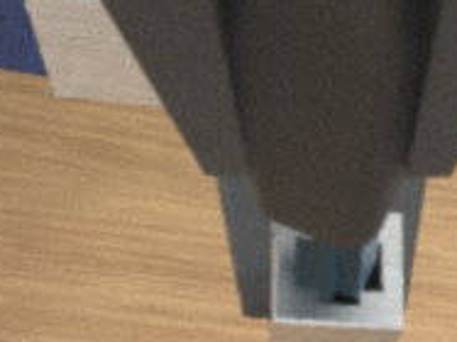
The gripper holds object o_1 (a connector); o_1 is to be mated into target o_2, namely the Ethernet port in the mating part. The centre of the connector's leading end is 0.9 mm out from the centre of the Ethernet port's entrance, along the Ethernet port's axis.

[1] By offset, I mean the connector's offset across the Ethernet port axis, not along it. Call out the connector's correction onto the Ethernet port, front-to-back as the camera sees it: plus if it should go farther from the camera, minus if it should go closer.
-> +1 mm
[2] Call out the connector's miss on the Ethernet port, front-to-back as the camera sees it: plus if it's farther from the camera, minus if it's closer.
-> -1 mm
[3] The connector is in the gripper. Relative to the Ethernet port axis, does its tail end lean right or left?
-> Left
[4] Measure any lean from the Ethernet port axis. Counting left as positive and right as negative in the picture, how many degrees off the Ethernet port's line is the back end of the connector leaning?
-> 7°
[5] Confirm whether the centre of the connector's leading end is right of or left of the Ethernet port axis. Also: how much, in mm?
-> Left, 2 mm
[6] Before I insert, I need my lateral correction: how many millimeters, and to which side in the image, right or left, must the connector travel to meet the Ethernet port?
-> 2 mm, right
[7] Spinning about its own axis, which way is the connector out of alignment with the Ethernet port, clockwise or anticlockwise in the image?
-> It's out clockwise.
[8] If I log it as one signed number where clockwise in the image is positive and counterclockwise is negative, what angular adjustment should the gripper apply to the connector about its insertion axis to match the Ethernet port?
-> -23°
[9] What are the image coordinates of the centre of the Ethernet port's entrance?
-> (339, 264)
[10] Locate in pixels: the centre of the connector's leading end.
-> (328, 264)
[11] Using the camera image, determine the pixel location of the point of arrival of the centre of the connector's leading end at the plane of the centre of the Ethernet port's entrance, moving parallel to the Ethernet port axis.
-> (327, 268)
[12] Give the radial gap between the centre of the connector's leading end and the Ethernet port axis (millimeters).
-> 2 mm
